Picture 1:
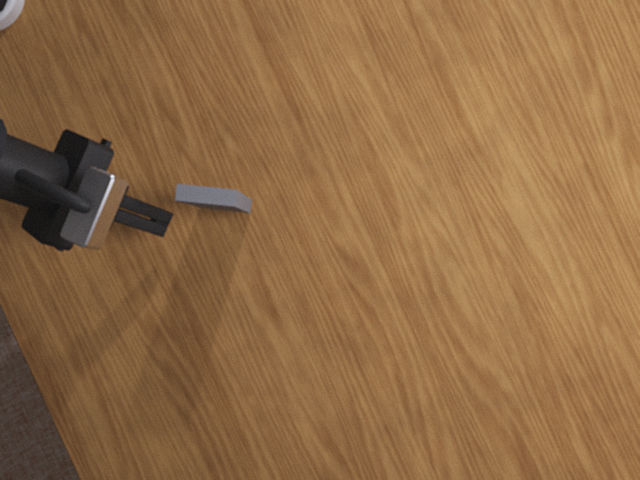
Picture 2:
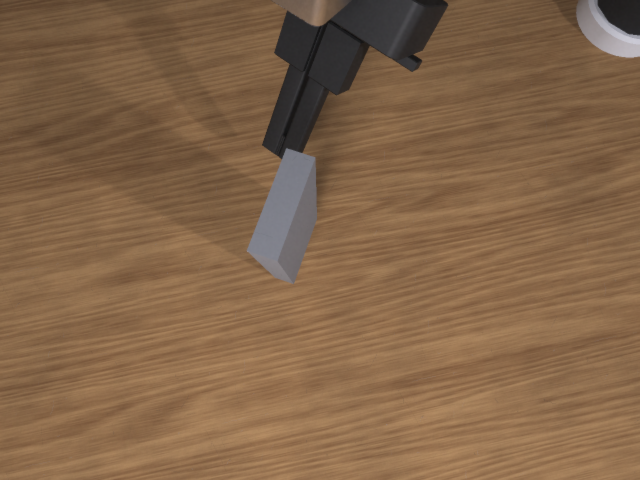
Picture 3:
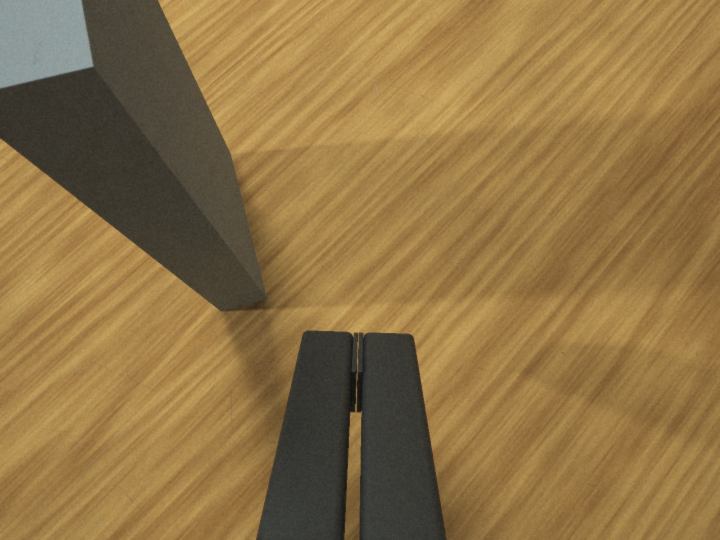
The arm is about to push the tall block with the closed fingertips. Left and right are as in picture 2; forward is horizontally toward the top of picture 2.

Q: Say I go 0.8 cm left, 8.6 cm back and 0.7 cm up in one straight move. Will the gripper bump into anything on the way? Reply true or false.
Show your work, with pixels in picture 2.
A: Path of the gripper's tip: (280, 153) to (266, 257)
Height above the table: 3.9 cm to 4.6 cm
After 3.6 cm, a finger hits the tall block at (296, 196).
Answer: true
